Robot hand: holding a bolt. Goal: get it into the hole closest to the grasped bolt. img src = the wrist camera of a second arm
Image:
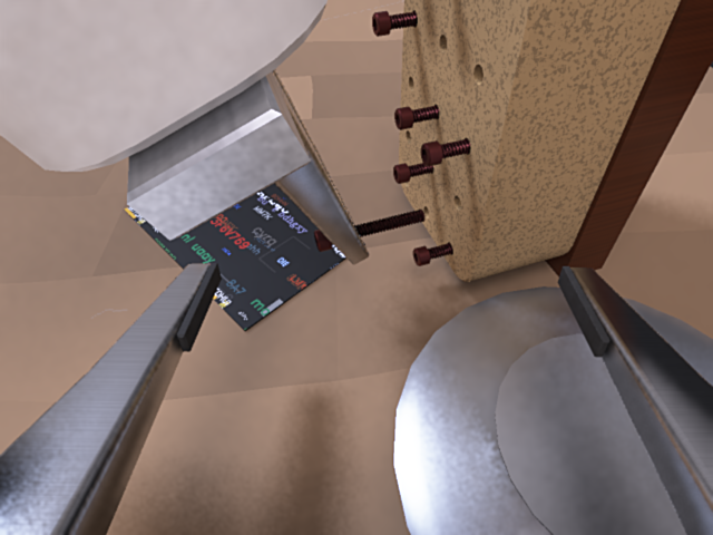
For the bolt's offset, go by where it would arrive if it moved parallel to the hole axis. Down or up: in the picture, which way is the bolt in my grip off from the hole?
down
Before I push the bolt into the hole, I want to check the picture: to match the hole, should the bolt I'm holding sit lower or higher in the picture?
higher
